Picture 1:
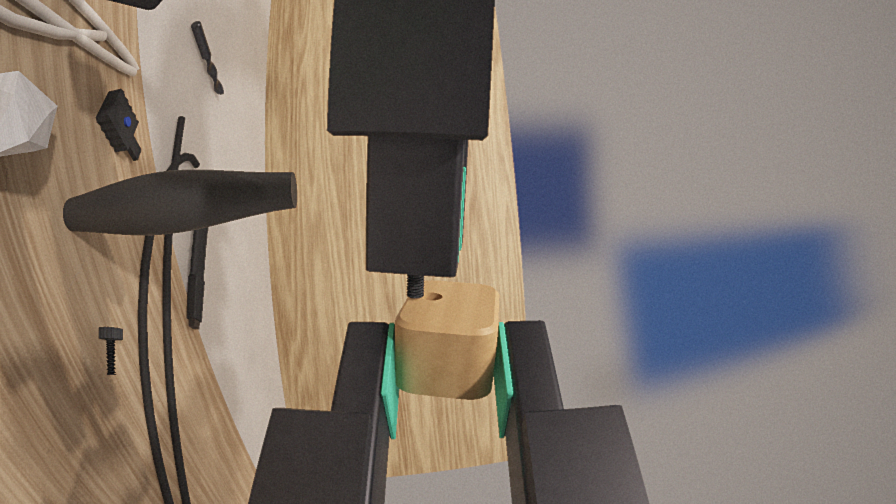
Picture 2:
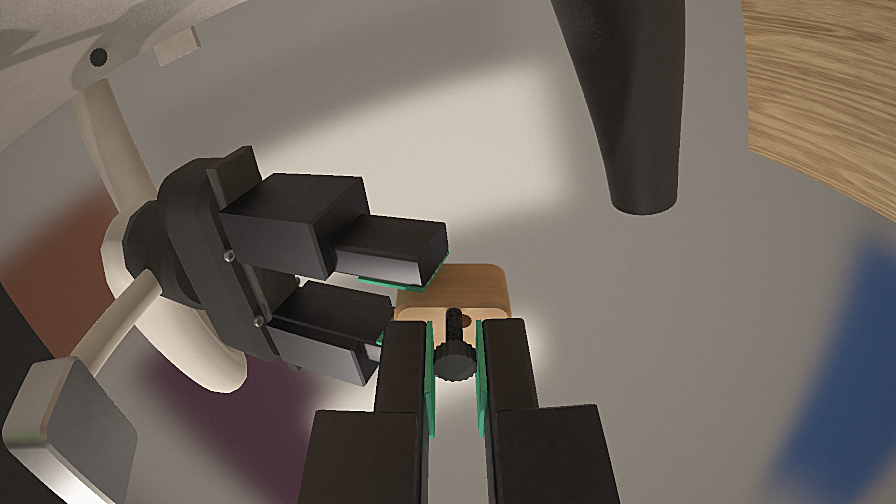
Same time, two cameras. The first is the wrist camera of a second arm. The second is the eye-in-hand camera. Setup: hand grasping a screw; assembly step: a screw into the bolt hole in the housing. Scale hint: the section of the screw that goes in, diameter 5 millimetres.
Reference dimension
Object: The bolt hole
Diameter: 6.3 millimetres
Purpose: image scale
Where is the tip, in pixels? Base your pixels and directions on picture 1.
(415, 295)
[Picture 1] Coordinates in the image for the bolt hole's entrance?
(431, 296)
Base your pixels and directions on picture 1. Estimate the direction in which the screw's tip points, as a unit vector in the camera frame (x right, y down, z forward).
[-0.05, 0.97, 0.25]
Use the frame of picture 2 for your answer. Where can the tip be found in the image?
(453, 313)
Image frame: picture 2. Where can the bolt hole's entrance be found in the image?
(461, 321)
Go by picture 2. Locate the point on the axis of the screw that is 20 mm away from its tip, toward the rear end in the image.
(454, 365)
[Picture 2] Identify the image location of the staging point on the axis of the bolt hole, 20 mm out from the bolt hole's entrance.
(463, 373)
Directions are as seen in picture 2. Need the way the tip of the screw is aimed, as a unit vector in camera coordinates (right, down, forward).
[-0.01, -0.59, 0.81]
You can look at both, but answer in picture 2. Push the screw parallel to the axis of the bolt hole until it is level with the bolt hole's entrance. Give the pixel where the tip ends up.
(453, 311)
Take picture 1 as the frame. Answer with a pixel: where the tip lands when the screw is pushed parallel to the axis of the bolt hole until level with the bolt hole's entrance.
(415, 298)
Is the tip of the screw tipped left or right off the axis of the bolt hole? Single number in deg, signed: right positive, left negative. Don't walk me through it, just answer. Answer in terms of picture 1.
0
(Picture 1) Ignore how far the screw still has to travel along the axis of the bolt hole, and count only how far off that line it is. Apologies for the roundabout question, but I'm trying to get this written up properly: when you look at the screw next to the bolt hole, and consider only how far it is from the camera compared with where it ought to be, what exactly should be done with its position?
Move it farther from the camera
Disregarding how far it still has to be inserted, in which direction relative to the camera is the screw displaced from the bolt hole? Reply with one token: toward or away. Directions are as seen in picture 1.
toward
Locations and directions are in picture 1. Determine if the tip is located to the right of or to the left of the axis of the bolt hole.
Left
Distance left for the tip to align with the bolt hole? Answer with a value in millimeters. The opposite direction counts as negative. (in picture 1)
-5
